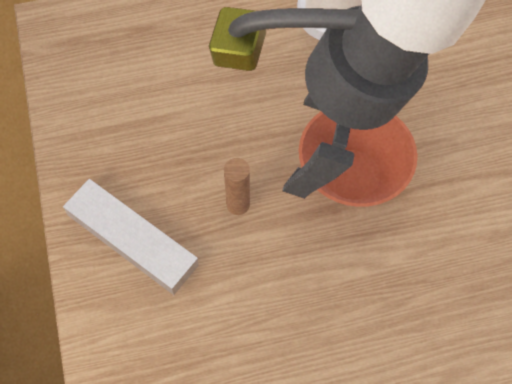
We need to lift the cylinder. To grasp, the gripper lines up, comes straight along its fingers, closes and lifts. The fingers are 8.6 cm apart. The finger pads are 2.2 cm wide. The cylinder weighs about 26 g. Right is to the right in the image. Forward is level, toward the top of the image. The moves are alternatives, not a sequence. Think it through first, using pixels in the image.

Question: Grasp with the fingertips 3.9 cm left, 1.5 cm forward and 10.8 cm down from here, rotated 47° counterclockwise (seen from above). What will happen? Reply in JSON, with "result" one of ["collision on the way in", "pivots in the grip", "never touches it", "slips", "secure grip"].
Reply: Open fingertips: (238, 153) and (284, 214)
Their height above the table: 2.8 cm
Way in: clear.
Between the pads: nothing. They close 0.3 cm to the side of it.
Answer: {"result": "never touches it"}

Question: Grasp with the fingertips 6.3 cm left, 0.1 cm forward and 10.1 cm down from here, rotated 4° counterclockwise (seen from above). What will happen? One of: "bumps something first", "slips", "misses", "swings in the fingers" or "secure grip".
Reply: Open fingertips: (230, 230) and (245, 156)
Their height above the table: 3.6 cm
Way in: clear.
The fingers overlap it by 5.0 cm from their tips.
Width at the pads: 2.5 cm
Once gripped, the pads press on it head-on.
Weight: about 26 g
Center of mass: (237, 187)
The pads can hold that.
Answer: secure grip

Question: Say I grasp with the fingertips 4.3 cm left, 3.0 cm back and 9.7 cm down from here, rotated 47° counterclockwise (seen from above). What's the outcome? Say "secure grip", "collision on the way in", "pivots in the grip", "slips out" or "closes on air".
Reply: Open fingertips: (234, 186) and (281, 251)
Their height above the table: 4.0 cm
Way in: a finger hits the cylinder at (244, 160).
Answer: collision on the way in
